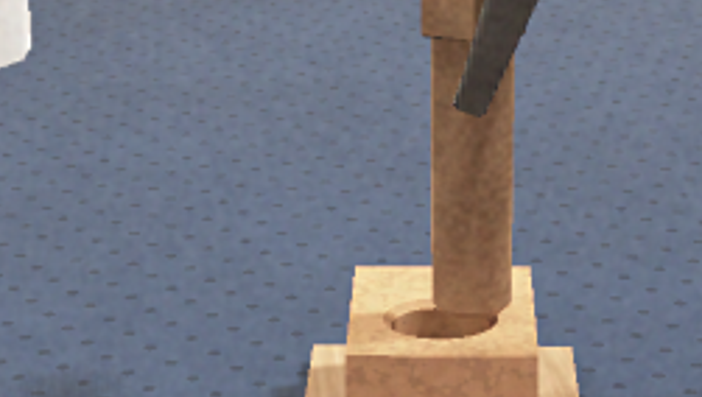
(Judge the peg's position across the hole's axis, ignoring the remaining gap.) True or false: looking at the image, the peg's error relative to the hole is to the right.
True
